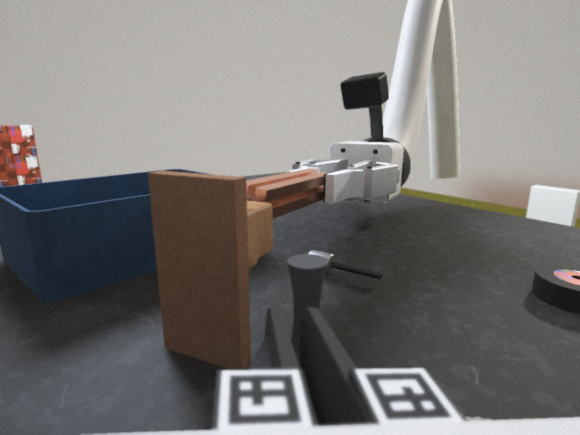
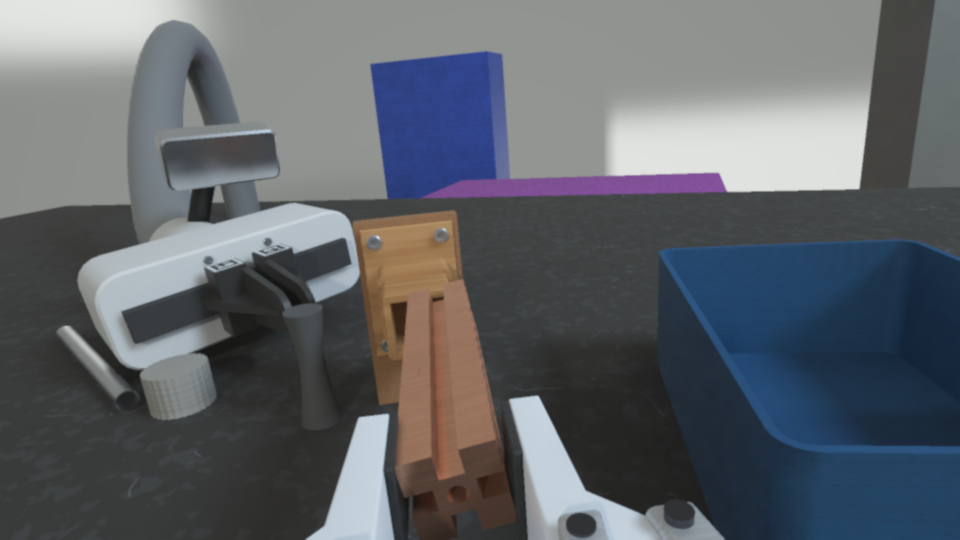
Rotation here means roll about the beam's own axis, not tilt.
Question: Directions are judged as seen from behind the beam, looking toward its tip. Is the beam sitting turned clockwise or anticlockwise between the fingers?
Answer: anticlockwise
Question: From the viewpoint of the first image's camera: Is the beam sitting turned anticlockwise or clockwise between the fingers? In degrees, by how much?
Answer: 9° clockwise
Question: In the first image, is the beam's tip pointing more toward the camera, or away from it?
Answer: toward
